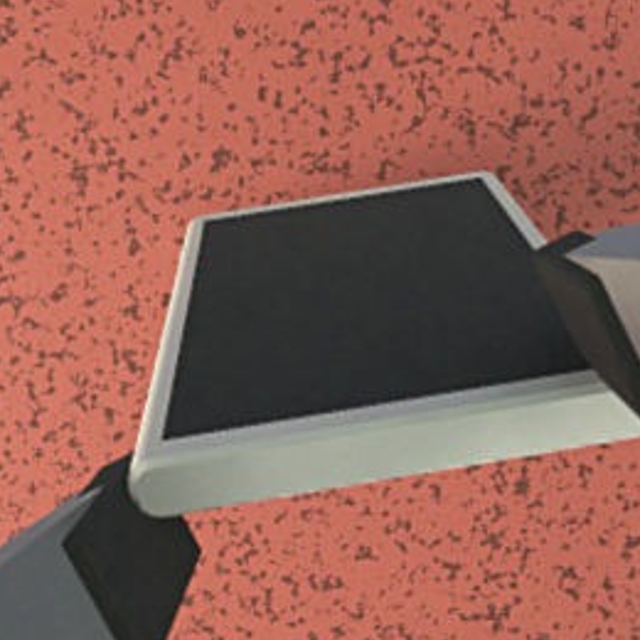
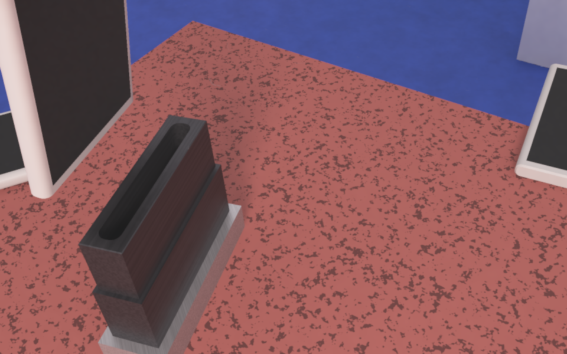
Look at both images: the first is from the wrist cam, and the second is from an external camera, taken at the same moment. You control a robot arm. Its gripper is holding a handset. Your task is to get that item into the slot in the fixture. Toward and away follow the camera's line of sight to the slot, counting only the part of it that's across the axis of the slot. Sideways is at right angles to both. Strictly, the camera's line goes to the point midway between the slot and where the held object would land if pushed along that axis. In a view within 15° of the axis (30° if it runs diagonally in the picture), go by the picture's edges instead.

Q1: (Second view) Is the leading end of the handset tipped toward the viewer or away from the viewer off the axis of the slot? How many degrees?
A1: away, 5.1 degrees

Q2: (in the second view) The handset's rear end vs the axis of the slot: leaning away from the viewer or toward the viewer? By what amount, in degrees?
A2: toward, 5.1 degrees

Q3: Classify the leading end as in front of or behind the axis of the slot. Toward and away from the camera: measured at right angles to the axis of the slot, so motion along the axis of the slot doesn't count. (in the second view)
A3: behind

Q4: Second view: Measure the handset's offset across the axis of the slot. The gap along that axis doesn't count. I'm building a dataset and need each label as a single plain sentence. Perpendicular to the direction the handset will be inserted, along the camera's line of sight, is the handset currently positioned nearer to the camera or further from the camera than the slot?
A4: It is positioned further from the camera.

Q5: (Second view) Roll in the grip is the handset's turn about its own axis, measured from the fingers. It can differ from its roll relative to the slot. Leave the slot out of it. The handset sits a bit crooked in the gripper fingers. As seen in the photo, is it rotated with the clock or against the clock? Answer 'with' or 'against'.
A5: with

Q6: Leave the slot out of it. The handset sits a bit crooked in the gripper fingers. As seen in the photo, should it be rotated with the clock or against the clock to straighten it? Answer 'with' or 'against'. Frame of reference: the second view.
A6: against

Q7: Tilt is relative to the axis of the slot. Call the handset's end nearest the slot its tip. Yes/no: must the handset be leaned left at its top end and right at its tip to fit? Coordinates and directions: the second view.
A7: yes

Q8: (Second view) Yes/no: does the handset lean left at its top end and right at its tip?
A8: no

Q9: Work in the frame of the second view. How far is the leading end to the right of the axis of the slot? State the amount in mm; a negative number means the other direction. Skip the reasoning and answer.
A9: -19.5

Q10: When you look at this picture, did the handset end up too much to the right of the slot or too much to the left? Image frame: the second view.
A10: left
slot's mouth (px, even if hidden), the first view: (347,329)
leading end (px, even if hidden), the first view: (344,211)
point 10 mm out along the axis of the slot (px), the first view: (347,339)
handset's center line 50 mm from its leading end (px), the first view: (363,290)
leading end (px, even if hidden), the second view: (86,143)
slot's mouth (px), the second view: (148,176)
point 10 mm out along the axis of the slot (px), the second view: (142,158)
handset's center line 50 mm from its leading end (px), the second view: (72,43)
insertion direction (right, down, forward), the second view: [0.07, 0.72, 0.69]
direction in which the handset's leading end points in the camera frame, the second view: [-0.11, 0.70, 0.71]
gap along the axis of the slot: 8.8 mm
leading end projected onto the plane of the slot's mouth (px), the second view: (92,158)
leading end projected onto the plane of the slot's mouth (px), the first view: (344,206)

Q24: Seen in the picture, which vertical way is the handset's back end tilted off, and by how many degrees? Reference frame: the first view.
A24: Down, 9.8°

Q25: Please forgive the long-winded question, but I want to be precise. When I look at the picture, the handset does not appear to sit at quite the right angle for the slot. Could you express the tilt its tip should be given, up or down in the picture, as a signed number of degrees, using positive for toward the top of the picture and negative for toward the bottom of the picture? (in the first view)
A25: -9.8°
